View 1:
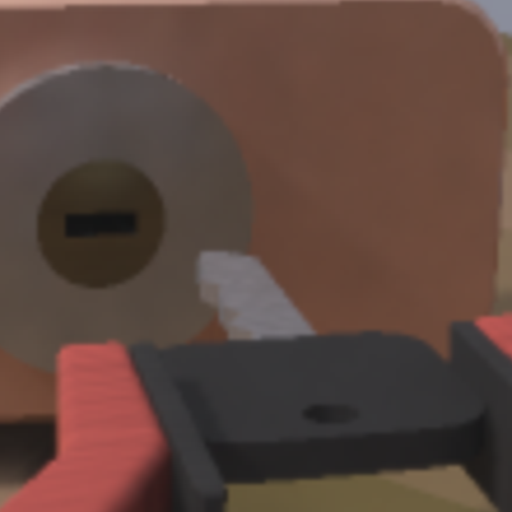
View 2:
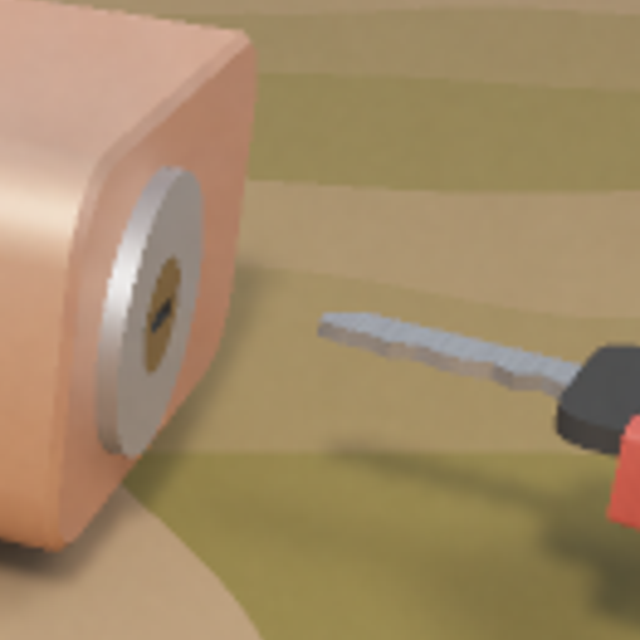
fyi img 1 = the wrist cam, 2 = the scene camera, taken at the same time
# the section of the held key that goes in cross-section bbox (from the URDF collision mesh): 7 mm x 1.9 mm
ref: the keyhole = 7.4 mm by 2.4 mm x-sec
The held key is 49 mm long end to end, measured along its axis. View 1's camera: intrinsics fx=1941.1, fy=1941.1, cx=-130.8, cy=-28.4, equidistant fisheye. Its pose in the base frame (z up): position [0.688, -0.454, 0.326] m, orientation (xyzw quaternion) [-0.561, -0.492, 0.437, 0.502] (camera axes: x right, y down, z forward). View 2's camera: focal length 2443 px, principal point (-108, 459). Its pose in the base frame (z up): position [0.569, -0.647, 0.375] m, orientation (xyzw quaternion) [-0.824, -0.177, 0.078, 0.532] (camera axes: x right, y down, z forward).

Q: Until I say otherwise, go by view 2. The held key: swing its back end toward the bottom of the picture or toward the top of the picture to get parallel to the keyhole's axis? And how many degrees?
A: up, 3°

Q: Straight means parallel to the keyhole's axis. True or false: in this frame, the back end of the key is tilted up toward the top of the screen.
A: False

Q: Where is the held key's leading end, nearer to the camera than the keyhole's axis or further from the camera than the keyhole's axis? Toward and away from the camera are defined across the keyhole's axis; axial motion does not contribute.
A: further

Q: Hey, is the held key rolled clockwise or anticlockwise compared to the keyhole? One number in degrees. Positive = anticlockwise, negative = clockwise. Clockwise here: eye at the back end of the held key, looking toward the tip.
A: 2

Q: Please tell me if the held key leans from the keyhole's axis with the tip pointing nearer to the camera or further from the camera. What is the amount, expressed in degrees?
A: further, 6°

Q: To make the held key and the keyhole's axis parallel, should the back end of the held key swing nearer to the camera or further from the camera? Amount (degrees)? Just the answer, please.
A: further, 6°
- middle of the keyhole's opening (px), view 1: (101, 224)
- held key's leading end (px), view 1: (211, 262)
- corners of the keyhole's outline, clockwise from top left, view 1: (64, 213), (138, 211), (137, 234), (64, 237)
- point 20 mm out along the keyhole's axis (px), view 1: (157, 278)
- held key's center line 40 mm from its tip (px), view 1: (313, 409)
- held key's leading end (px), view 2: (322, 324)
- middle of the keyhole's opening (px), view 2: (161, 315)
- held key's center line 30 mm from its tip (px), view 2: (598, 392)
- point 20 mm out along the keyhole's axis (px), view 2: (344, 351)
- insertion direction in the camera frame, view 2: [-0.93, -0.21, 0.32]
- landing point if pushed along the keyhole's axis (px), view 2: (177, 295)
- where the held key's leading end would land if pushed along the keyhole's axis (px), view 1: (161, 220)
